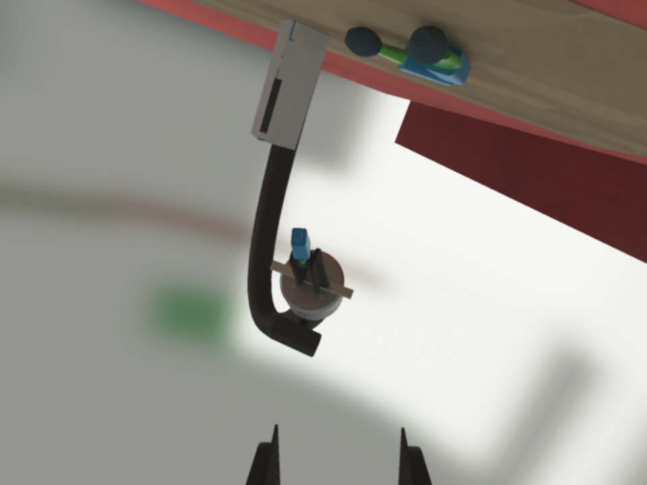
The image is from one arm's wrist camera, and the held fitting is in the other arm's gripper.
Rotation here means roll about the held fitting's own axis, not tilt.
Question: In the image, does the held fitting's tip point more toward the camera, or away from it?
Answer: Toward
